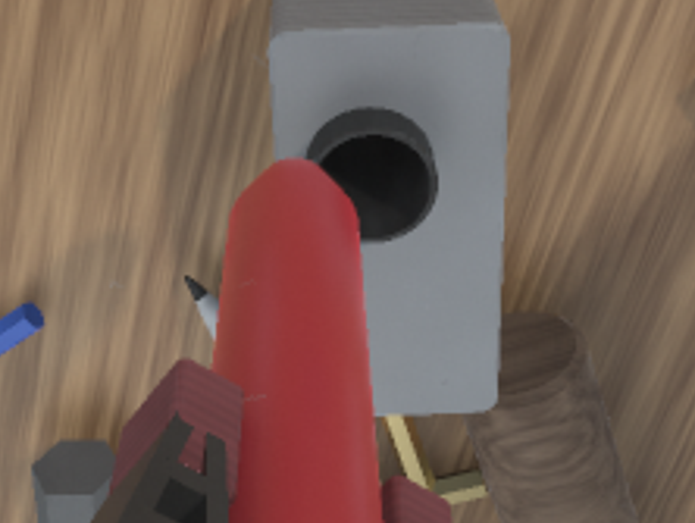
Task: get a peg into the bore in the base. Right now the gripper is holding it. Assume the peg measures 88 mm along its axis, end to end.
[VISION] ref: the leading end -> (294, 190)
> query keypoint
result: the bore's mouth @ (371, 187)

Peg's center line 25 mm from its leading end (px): (292, 278)
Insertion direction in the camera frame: [0.00, -0.43, 0.90]
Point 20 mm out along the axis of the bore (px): (378, 250)
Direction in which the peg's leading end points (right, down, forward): [0.00, -0.43, 0.90]
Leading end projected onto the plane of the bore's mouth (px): (294, 150)
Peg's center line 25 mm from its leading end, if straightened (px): (292, 278)

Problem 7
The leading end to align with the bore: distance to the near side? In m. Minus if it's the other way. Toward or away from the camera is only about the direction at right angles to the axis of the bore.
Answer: -0.0080

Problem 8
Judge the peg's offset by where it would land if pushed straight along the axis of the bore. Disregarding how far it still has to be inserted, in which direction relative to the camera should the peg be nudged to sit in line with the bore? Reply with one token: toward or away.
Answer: away

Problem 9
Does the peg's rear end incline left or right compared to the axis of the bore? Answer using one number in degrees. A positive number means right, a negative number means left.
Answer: 0

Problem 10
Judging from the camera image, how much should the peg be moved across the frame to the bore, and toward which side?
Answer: 13.0 mm toward the right

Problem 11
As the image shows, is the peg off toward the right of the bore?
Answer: No
